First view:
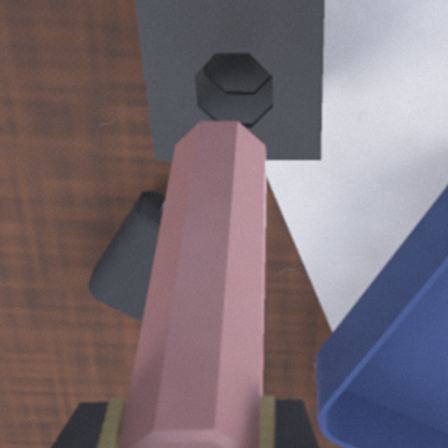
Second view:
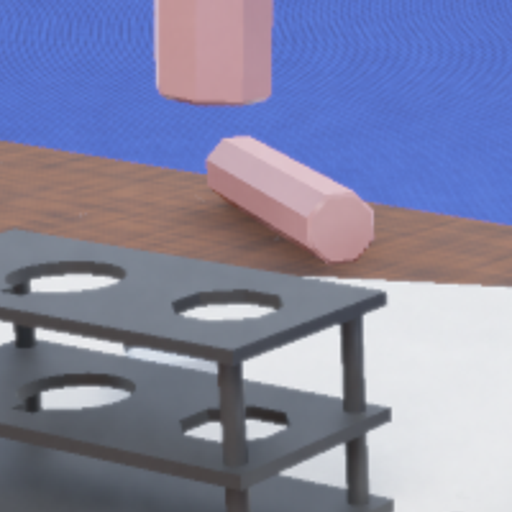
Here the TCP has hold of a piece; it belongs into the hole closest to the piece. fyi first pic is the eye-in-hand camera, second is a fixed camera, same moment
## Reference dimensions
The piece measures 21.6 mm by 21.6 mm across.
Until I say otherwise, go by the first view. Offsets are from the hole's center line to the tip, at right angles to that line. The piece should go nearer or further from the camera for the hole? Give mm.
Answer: Nearer, 1 mm.
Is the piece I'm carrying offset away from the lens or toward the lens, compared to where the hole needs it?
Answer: It's offset away from the lens.
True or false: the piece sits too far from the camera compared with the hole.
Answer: True
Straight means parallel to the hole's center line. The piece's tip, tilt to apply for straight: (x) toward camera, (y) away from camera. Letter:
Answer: y
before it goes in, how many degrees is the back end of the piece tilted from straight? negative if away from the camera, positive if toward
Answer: -4°
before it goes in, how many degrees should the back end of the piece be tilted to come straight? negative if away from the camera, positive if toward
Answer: +4°
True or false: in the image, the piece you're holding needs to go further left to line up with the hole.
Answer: False
